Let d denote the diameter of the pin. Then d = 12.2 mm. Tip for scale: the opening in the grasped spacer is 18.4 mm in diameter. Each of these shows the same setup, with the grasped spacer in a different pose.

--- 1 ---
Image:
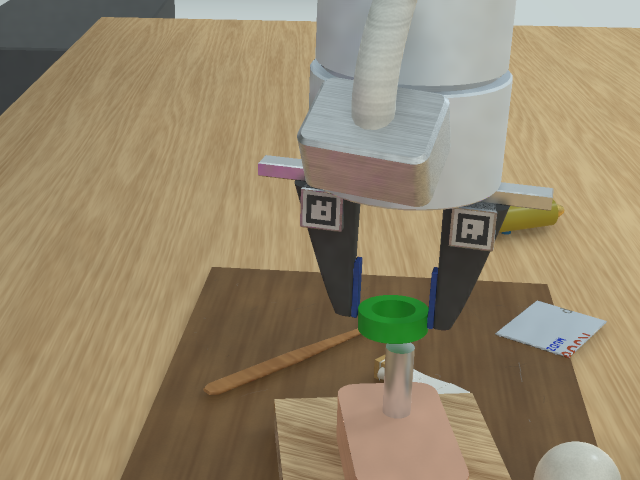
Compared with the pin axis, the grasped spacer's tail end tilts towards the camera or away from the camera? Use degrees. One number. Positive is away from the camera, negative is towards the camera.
+2
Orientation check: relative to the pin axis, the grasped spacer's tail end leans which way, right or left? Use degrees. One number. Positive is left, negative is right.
+1
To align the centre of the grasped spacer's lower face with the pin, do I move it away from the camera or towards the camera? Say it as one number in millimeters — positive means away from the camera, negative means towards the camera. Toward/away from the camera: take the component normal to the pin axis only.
-1
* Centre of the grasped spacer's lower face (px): (392, 328)
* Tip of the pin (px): (400, 346)
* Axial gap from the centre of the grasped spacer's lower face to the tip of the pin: 8 mm

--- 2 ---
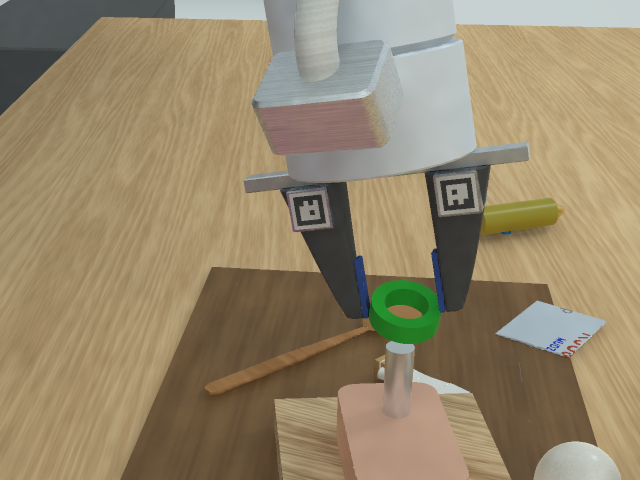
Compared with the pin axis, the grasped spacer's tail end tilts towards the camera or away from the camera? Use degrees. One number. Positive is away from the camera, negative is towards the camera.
-16
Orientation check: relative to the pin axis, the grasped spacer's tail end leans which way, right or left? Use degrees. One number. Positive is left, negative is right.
-5
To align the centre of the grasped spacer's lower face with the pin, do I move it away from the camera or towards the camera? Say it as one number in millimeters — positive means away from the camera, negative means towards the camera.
-2
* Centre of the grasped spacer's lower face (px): (403, 319)
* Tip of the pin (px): (400, 346)
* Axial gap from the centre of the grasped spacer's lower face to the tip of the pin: 12 mm

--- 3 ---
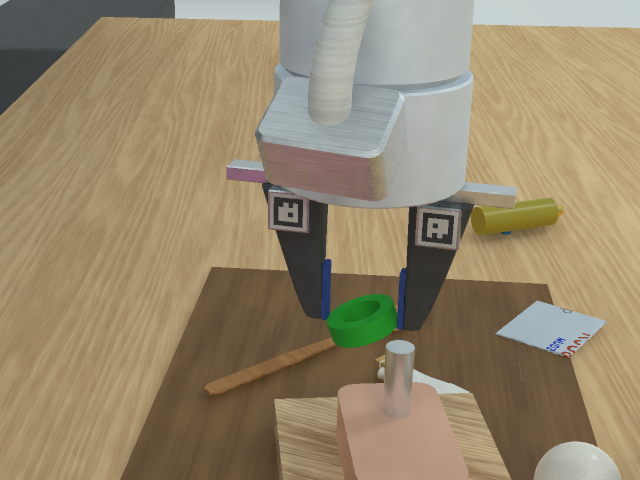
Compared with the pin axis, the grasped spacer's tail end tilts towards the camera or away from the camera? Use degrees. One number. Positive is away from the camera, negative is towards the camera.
+1
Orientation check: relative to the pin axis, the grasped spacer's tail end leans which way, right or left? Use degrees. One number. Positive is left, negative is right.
+20
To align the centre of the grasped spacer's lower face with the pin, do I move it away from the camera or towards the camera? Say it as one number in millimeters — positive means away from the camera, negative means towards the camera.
-3
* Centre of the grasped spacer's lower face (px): (366, 330)
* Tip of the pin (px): (400, 346)
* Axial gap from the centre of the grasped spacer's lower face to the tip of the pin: 6 mm

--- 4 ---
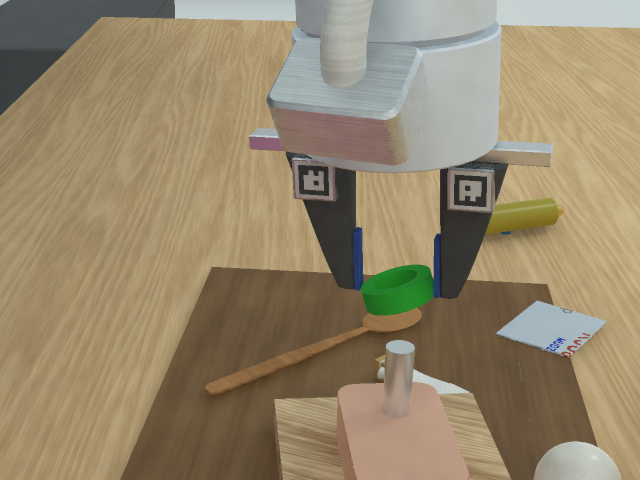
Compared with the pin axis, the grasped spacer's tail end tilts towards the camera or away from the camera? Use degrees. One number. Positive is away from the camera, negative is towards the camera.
+4
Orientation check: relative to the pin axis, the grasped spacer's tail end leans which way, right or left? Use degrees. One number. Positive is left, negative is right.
+19
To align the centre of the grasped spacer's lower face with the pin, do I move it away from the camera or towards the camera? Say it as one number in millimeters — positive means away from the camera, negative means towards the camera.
+6
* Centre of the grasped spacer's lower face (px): (401, 299)
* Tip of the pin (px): (400, 346)
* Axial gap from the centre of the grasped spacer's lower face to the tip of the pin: 25 mm

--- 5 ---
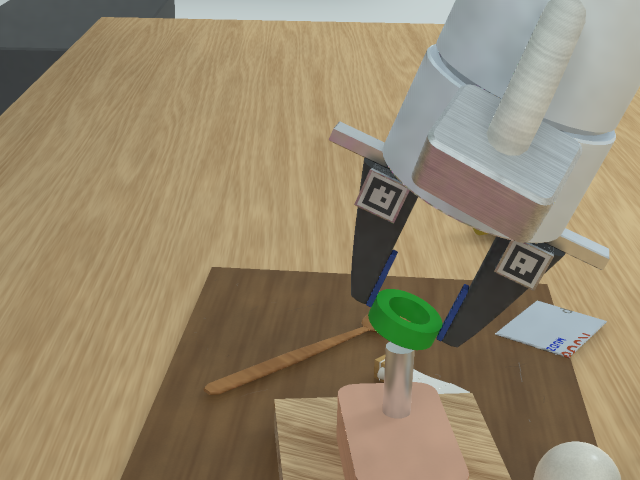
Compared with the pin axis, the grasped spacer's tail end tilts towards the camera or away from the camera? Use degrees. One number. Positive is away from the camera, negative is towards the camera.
-4
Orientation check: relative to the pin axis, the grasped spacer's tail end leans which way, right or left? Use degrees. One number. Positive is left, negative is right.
-21
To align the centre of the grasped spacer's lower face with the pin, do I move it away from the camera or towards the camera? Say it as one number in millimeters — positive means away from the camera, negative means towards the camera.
+3
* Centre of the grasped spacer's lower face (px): (400, 328)
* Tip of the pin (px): (400, 346)
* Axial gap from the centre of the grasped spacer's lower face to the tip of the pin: 11 mm

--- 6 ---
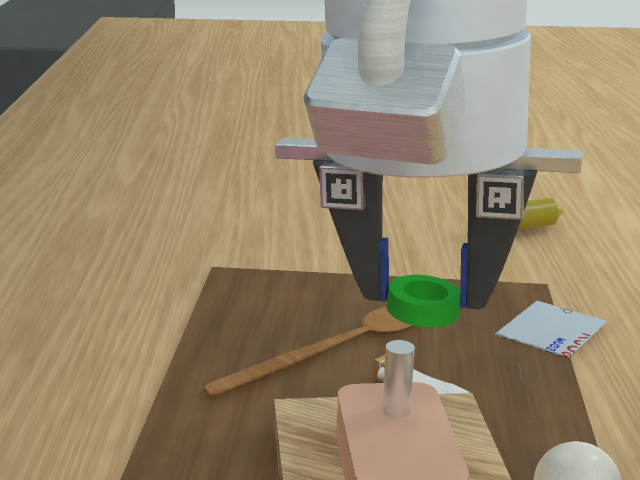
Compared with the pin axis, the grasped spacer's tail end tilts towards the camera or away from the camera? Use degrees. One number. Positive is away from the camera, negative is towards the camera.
0
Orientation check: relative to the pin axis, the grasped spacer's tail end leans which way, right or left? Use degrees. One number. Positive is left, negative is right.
-3
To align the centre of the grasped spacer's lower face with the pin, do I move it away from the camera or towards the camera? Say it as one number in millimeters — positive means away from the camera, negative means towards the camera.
+10
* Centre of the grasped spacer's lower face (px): (422, 310)
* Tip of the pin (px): (400, 346)
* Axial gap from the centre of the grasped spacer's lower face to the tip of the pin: 23 mm

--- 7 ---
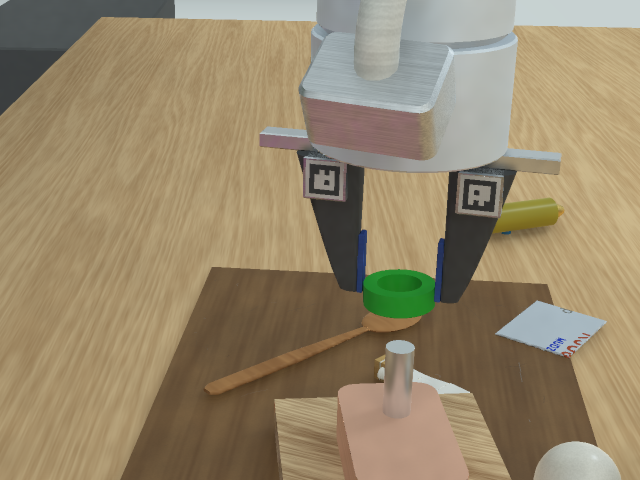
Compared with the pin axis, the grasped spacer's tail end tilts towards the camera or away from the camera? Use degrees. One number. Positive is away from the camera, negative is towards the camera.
+1
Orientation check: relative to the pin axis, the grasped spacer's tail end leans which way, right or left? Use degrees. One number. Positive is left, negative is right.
+2
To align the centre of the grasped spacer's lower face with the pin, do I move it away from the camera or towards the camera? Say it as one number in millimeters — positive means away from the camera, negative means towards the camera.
+4
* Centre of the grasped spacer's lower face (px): (399, 303)
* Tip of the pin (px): (400, 346)
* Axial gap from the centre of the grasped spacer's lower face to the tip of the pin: 22 mm

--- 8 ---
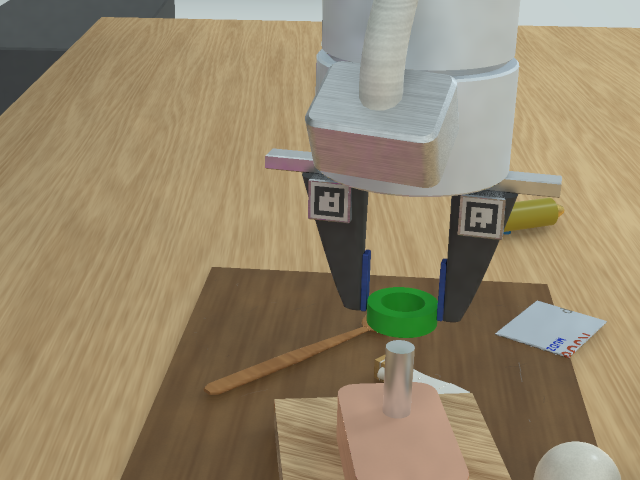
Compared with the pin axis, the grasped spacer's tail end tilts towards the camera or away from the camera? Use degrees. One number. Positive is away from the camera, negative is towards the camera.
0
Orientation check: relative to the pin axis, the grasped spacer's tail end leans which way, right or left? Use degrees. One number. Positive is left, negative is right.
0
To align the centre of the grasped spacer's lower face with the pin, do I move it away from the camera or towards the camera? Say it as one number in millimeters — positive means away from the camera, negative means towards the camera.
0
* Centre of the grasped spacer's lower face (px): (401, 321)
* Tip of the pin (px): (400, 346)
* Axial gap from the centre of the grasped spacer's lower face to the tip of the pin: 12 mm
